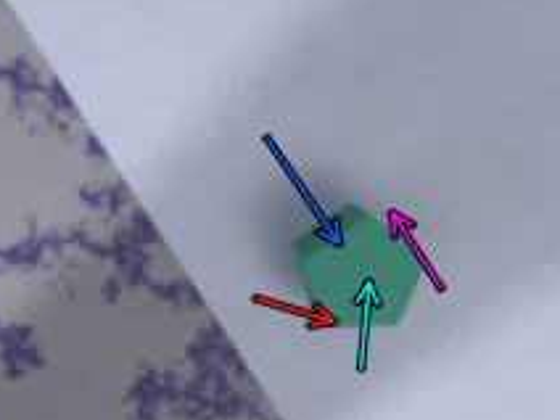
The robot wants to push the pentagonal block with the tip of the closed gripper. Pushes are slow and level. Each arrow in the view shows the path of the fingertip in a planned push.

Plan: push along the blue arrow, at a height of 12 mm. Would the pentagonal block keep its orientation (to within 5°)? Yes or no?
Yes
